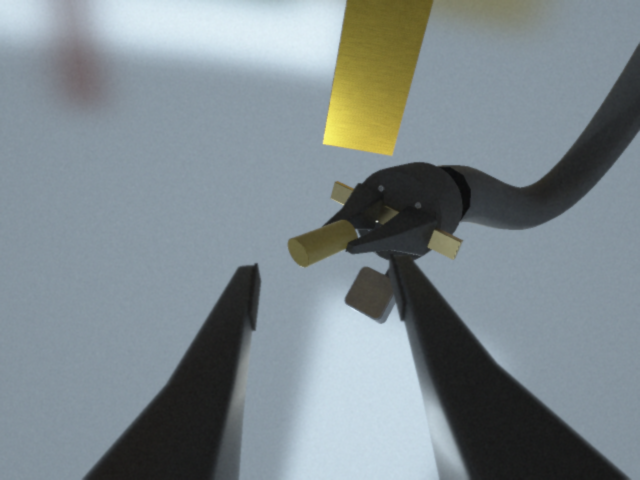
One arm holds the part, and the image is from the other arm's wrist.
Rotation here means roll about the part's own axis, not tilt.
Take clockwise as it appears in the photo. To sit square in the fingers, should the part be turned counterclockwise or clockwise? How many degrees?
Counterclockwise, 30 degrees

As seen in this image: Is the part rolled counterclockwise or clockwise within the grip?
Clockwise
